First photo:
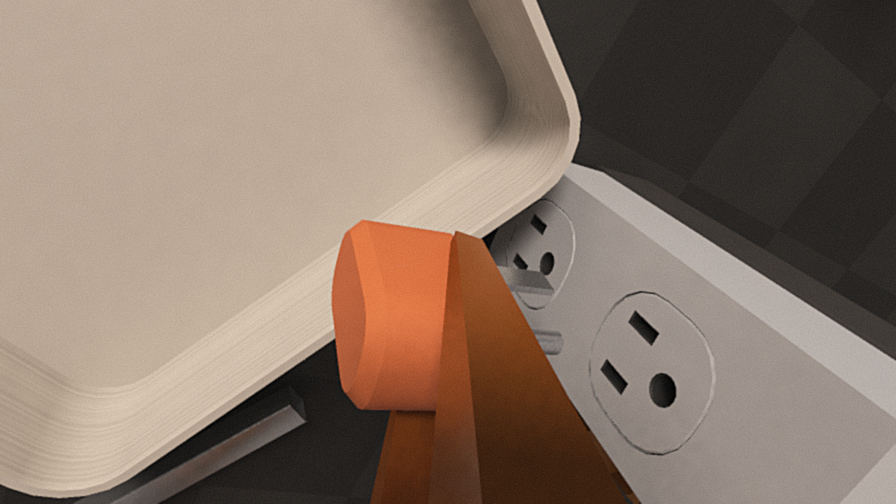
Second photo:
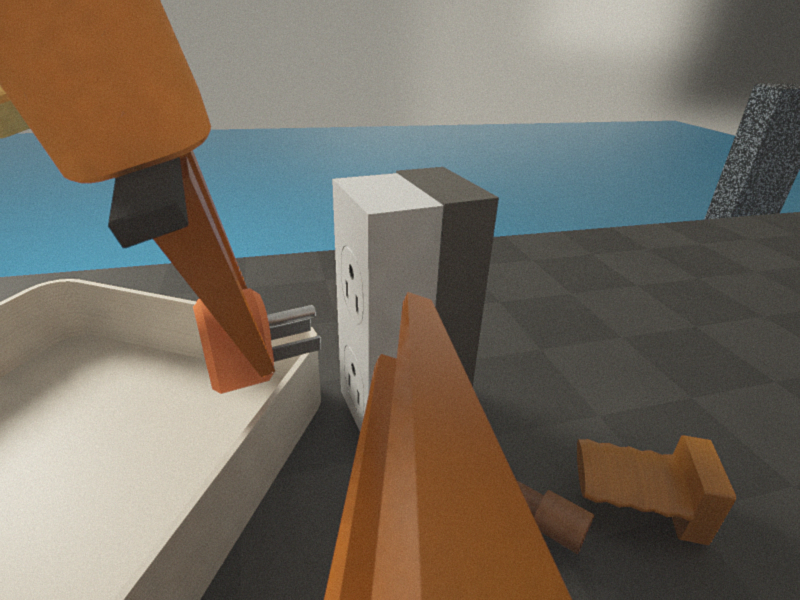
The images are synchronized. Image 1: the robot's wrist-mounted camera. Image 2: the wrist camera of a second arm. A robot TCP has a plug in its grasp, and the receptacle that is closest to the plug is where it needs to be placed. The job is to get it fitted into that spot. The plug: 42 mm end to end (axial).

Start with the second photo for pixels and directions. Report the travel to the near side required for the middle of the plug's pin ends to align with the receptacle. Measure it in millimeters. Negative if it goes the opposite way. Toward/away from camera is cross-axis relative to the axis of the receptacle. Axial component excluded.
6.3

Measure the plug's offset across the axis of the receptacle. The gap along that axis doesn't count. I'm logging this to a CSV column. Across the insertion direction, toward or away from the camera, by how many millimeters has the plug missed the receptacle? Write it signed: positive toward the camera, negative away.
-6.3

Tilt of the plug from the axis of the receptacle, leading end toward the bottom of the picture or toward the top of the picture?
Up

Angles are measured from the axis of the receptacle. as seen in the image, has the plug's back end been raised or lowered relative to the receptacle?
it's been lowered.

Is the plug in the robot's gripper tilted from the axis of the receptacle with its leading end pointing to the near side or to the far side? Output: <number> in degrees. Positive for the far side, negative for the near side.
2

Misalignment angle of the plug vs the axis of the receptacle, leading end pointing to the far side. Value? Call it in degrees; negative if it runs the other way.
2
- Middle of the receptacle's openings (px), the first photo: (643, 369)
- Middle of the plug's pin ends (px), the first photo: (545, 323)
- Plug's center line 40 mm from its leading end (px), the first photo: (355, 305)
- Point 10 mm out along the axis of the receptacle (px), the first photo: (603, 365)
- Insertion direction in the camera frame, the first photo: [0.90, 0.17, 0.40]
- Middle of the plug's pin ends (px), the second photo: (315, 322)
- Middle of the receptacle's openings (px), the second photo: (351, 285)
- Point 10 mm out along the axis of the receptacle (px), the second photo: (326, 289)
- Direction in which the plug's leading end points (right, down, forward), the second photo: [0.90, -0.21, 0.39]
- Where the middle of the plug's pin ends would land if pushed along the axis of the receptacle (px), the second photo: (352, 315)
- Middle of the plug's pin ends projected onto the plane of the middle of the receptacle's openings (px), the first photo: (604, 331)

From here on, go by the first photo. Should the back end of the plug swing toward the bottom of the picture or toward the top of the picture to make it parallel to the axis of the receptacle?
Up

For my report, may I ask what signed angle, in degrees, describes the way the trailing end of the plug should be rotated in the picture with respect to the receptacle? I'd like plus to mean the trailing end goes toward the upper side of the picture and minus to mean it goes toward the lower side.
+2°

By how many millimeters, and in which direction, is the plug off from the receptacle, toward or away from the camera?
11.6 mm away from the camera

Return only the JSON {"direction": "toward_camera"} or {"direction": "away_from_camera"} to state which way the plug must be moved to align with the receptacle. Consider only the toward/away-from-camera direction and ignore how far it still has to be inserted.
{"direction": "toward_camera"}
